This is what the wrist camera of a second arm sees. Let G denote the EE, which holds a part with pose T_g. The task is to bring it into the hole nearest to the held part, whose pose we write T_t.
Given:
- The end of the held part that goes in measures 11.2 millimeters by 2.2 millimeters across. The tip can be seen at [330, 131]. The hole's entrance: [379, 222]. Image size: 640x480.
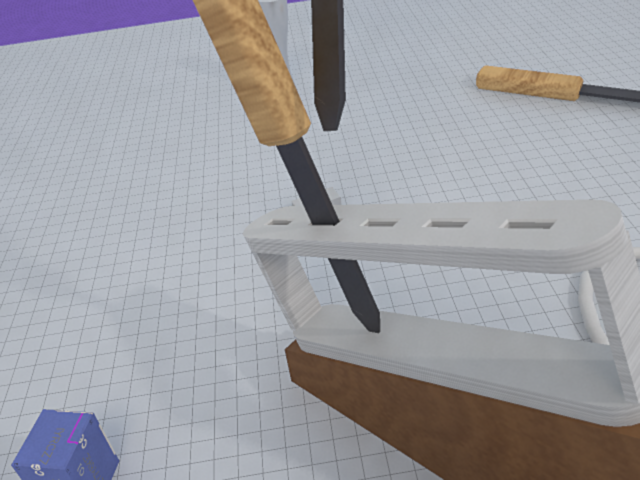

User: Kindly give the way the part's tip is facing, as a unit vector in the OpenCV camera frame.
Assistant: [0.03, 0.99, 0.11]

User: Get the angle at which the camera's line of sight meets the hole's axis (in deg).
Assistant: 68 degrees

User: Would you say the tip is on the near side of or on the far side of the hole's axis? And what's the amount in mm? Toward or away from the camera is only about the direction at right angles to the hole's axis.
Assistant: far side, 2.7 mm

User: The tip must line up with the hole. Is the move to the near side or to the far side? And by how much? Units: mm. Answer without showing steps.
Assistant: near side, 2.7 mm

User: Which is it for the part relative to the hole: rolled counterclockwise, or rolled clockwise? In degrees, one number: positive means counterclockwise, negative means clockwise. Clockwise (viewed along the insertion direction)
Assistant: -3

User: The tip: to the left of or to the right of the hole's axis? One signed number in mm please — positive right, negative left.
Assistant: -2.9

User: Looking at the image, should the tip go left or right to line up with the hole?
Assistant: right

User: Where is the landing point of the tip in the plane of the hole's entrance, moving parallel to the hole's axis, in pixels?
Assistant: [369, 223]

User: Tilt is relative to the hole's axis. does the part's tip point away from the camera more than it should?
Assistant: no

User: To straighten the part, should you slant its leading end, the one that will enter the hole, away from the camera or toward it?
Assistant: away

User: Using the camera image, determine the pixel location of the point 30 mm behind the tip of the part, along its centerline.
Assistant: [327, 19]

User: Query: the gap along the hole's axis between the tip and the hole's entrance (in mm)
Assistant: 29.8 mm

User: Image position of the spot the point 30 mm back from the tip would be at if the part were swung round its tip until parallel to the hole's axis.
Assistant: [286, 26]

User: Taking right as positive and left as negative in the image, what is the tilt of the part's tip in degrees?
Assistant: -21°

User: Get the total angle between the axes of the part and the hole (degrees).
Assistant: 27 degrees
